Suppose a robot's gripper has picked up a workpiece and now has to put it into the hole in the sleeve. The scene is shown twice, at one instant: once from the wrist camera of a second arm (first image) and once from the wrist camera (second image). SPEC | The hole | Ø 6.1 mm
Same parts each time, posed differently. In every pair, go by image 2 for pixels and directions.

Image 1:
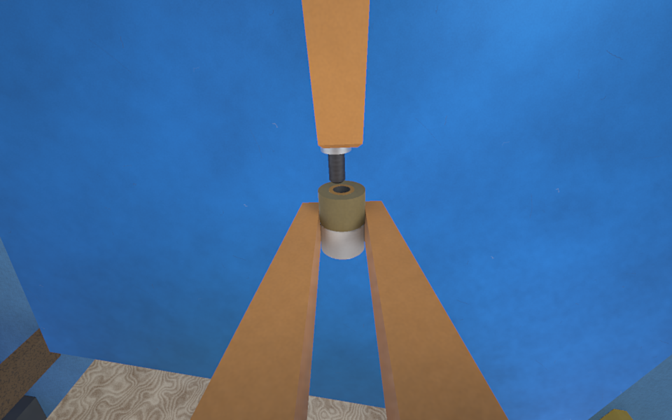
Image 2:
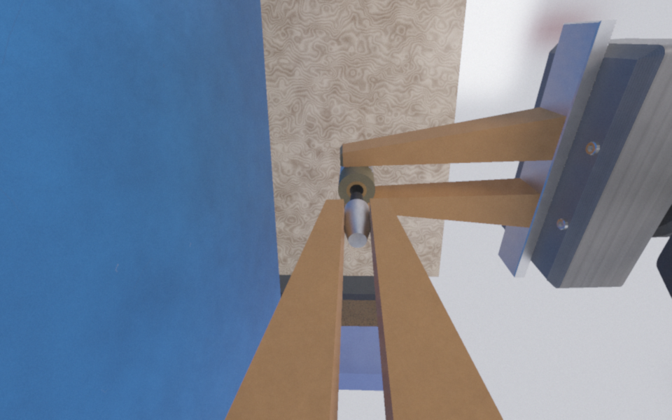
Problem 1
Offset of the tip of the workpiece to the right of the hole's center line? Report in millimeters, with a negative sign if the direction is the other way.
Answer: 0
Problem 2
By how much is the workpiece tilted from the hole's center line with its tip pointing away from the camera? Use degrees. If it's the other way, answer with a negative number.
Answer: 0
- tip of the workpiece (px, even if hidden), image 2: (356, 196)
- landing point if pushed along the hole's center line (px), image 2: (356, 193)

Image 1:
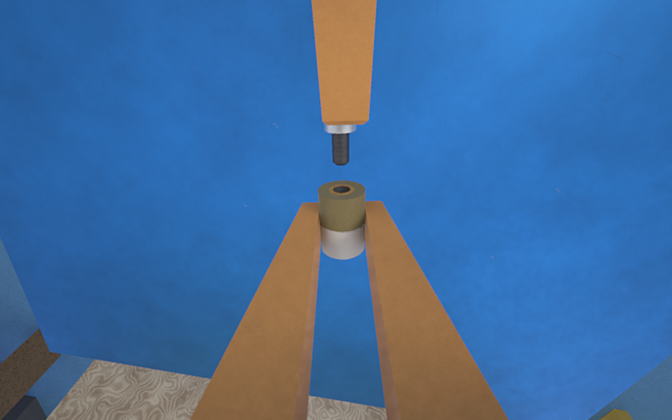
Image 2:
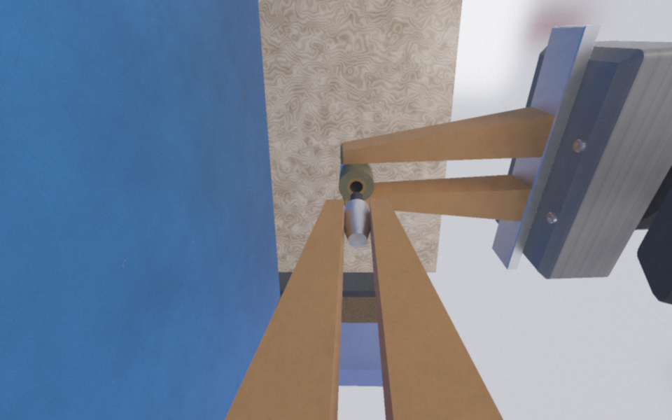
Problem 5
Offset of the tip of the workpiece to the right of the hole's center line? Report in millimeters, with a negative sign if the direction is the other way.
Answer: 0
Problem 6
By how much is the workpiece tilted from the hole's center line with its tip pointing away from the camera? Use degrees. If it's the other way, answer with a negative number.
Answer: 0
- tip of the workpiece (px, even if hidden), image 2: (356, 196)
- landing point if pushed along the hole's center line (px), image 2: (356, 186)

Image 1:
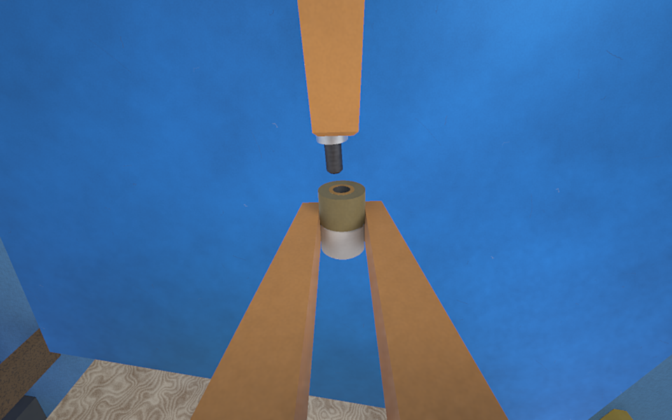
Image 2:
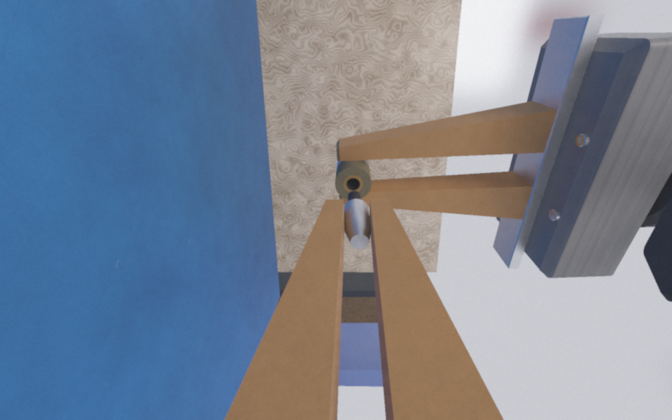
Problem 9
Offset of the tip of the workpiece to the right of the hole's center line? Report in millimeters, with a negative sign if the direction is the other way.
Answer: 0
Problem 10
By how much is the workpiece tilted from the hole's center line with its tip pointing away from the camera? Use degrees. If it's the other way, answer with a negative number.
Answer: -2
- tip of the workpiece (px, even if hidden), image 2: (353, 195)
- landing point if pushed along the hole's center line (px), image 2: (353, 188)
